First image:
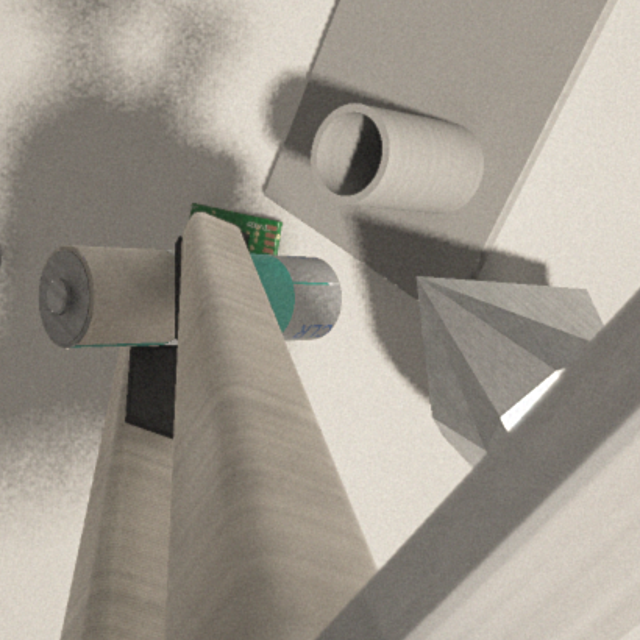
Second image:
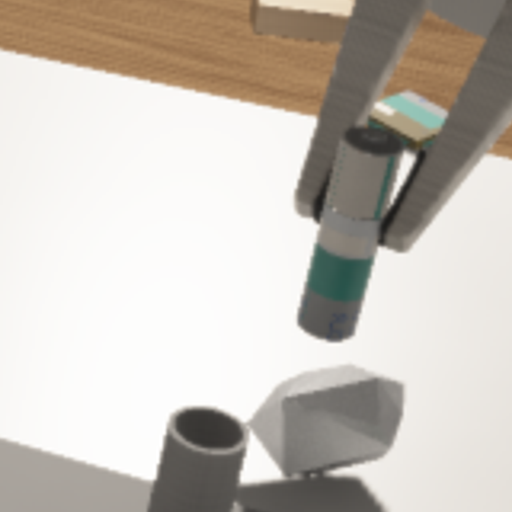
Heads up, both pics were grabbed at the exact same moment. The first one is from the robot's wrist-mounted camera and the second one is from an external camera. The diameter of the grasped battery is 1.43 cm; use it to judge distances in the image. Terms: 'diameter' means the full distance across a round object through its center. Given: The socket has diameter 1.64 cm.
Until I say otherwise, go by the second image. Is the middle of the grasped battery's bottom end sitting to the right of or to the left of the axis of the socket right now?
Right
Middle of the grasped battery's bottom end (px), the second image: (325, 326)
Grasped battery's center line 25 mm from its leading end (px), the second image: (348, 235)
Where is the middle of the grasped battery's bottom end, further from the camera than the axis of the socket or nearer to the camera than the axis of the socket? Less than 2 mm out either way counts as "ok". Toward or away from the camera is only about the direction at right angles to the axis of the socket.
Further
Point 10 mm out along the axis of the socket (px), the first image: (313, 148)
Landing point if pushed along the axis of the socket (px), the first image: (390, 298)
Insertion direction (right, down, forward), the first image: [0.79, 0.02, 0.61]
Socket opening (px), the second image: (208, 428)
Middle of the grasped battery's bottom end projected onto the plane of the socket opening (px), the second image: (305, 400)
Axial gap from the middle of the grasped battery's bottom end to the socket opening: 21.5 mm
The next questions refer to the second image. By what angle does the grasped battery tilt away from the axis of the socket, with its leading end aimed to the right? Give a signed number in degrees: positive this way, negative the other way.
0
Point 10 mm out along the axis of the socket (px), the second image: (216, 393)
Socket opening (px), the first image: (348, 154)
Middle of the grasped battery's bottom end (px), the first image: (311, 298)
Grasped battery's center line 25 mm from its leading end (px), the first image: (200, 297)
